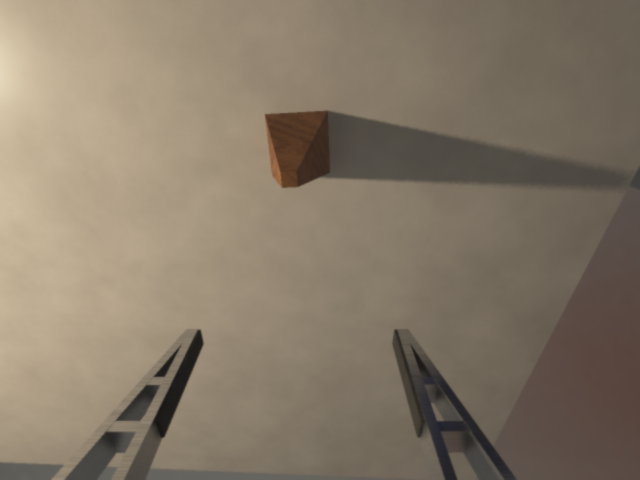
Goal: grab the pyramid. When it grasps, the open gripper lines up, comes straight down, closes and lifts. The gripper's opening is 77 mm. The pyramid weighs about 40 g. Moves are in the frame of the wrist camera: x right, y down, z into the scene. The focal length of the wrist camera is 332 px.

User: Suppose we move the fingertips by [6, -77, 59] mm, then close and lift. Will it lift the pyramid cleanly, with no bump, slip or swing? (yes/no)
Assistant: yes

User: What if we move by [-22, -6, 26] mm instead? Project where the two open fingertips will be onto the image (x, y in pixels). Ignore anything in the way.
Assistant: [176, 307] and [336, 308]

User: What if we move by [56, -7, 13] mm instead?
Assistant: [339, 311] and [513, 311]

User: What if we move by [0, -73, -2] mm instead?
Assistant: [200, 154] and [394, 155]

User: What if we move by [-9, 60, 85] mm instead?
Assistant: [234, 389] and [351, 389]

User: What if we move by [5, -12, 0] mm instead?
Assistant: [214, 305] and [405, 305]

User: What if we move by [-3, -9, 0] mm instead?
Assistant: [196, 314] and [386, 314]

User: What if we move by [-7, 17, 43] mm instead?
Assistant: [218, 345] and [362, 345]

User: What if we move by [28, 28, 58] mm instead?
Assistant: [286, 356] and [419, 356]
